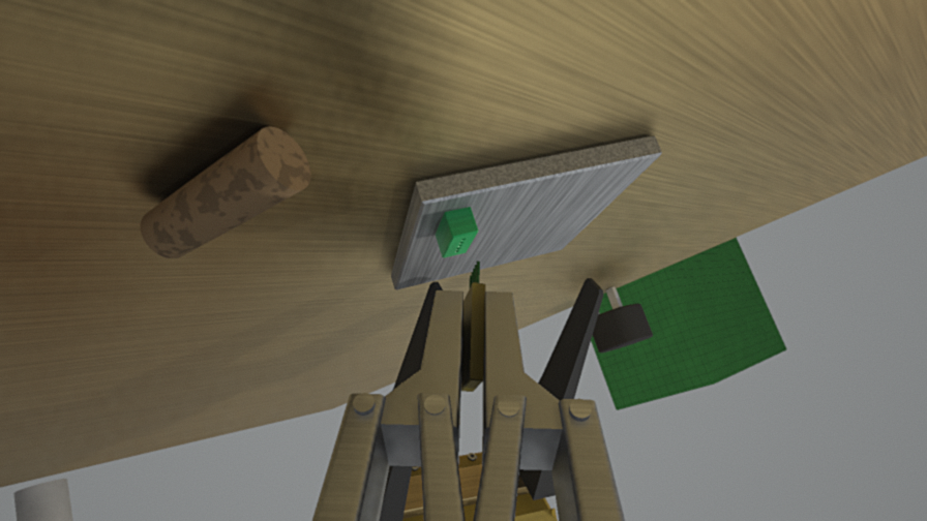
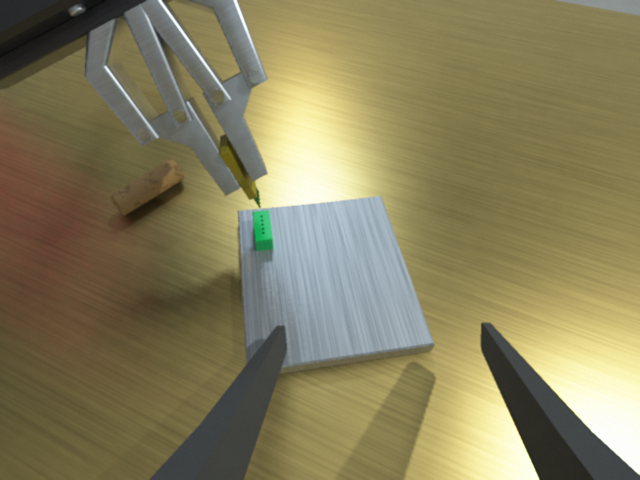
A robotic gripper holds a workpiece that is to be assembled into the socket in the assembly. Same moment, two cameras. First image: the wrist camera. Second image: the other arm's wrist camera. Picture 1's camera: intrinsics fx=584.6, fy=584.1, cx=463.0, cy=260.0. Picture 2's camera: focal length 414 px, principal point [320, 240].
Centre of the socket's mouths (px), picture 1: [459, 245]
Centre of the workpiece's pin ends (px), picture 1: [474, 269]
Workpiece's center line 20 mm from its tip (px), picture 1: [473, 338]
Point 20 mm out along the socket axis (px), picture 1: [480, 310]
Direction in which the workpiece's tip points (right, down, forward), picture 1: [0.03, -0.91, 0.41]
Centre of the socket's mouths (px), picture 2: [262, 224]
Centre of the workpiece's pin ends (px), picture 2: [259, 199]
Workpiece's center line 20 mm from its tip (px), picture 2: [238, 167]
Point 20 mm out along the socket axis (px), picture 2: [258, 193]
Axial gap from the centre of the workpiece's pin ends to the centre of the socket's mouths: 9.5 mm
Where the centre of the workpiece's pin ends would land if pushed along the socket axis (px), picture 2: [261, 214]
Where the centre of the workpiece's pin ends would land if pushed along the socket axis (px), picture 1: [464, 237]
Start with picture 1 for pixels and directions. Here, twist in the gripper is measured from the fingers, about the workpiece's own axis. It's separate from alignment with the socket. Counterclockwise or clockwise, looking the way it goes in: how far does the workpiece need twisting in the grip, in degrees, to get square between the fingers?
counterclockwise, 10 degrees
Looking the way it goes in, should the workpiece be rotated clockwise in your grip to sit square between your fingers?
No
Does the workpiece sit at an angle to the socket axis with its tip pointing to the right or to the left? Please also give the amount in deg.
18 degrees right
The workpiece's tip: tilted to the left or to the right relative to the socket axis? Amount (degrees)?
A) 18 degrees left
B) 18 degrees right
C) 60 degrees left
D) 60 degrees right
B
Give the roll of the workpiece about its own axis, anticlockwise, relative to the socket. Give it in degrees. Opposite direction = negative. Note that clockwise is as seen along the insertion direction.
1
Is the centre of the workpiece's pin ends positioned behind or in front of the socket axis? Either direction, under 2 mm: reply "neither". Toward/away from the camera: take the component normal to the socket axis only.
In front
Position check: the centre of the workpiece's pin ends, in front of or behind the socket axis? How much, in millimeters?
6.2 mm in front
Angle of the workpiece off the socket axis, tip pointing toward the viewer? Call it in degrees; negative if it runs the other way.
-11
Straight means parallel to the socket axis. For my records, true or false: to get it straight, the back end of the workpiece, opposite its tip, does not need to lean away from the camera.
False
